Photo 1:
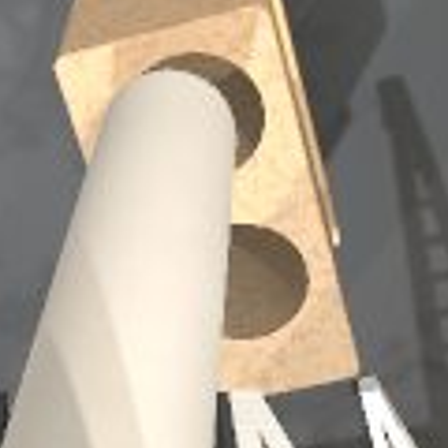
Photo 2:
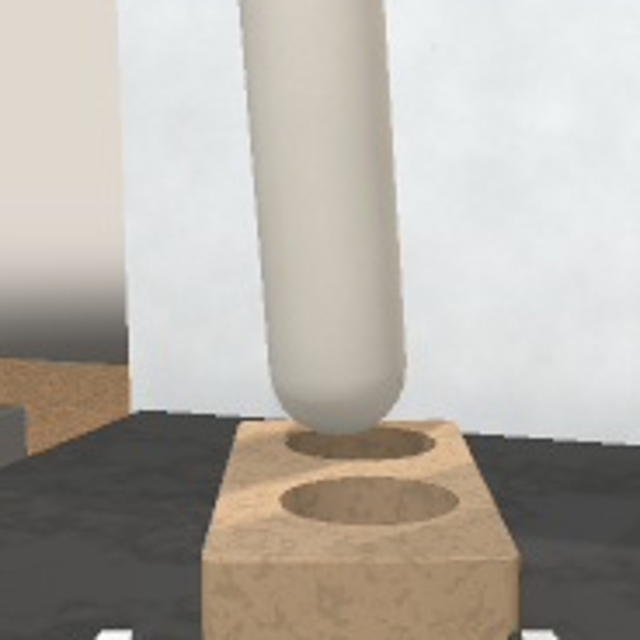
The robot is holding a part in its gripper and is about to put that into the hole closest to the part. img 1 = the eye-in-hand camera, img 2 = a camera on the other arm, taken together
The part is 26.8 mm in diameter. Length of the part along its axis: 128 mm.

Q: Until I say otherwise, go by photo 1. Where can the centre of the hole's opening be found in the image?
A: (194, 119)
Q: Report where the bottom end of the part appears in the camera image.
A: (173, 110)
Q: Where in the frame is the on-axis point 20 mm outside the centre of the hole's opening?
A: (194, 159)
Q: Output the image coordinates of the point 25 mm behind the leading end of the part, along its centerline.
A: (163, 164)
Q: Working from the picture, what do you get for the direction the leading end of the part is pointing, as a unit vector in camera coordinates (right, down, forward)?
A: [0.12, -0.43, 0.89]
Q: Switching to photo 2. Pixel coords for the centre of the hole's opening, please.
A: (361, 442)
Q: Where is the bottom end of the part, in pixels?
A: (342, 432)
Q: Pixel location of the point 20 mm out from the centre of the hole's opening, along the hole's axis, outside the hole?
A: (361, 340)
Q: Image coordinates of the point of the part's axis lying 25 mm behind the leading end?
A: (333, 306)
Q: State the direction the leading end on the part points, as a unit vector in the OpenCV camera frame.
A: [0.07, 0.98, 0.20]
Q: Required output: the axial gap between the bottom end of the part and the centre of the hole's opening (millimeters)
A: 1.2
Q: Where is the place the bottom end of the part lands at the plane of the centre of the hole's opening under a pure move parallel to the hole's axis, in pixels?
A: (342, 438)
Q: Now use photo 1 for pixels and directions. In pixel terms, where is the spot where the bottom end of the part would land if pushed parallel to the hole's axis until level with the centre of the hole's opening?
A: (173, 108)
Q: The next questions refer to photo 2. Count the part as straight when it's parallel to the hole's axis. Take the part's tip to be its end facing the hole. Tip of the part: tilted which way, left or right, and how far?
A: 4° to the right
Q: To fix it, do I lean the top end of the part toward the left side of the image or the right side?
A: Right side
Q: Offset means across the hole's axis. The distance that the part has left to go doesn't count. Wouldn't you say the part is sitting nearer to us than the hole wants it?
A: No
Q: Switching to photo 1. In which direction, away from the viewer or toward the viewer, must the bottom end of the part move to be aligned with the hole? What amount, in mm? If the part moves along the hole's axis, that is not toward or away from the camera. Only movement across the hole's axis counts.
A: 2.4 mm away
